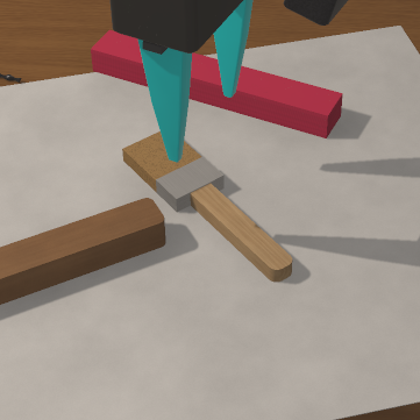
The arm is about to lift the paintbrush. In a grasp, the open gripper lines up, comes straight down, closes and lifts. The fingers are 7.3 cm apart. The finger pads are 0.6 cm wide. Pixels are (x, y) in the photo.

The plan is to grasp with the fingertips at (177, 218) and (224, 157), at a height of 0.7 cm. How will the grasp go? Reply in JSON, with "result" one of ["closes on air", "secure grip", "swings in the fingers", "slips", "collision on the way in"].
{"result": "secure grip"}
